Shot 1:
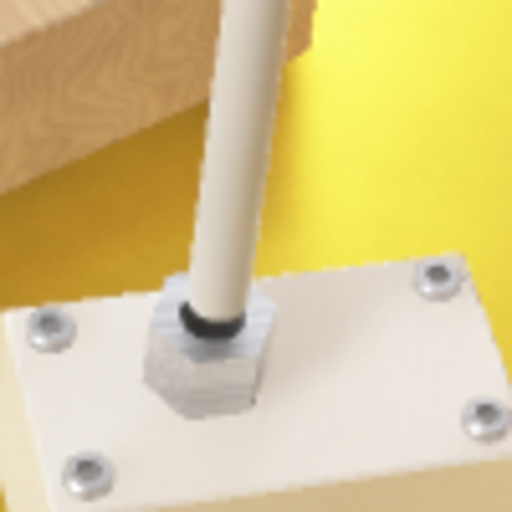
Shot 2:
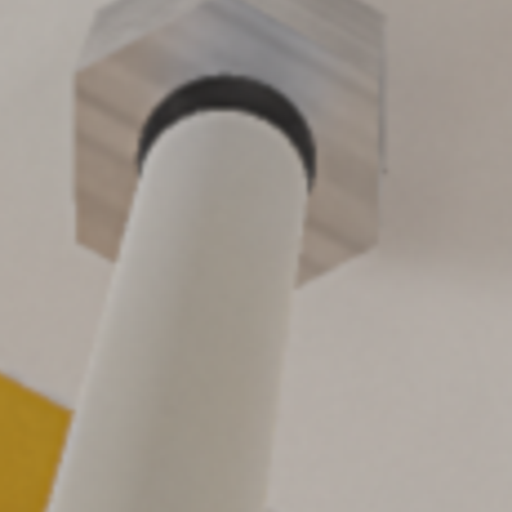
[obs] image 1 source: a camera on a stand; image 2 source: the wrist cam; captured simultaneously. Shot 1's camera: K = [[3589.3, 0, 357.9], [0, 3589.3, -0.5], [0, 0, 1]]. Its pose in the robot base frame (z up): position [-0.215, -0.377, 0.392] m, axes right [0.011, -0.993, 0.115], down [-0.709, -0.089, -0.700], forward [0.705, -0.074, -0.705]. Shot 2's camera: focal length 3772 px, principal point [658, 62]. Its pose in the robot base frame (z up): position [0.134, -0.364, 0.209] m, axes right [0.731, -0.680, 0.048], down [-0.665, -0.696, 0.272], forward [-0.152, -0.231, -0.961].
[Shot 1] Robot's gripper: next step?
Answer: It's lined up and straight, so slide it straight in.

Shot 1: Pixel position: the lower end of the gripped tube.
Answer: [217, 297]

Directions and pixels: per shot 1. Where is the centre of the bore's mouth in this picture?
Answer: [213, 315]

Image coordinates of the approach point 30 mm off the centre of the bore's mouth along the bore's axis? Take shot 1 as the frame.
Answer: [233, 162]

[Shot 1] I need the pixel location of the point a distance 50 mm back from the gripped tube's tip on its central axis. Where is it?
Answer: [253, 29]

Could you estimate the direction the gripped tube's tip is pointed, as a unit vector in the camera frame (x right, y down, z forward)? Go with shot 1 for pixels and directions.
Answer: [-0.11, 0.70, 0.70]

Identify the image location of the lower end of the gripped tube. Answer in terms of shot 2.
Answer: [223, 190]

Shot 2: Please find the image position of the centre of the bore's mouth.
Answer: [226, 160]

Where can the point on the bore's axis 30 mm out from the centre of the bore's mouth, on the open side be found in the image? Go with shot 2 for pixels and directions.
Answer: [181, 373]

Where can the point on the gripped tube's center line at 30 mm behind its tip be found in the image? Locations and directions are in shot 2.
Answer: [178, 412]

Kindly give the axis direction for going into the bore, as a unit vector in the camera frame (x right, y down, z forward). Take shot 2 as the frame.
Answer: [-0.05, -0.27, 0.96]

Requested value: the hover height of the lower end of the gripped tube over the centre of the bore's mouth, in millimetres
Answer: 3.9 mm

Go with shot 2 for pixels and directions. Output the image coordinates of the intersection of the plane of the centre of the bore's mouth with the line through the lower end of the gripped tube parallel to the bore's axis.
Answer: [228, 166]

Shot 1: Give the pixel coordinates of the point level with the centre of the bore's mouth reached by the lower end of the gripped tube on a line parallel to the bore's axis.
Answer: [215, 316]

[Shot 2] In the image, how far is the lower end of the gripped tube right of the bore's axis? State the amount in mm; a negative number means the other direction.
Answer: 0.2

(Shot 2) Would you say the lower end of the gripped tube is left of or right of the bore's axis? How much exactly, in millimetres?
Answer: Right, 0.2 mm
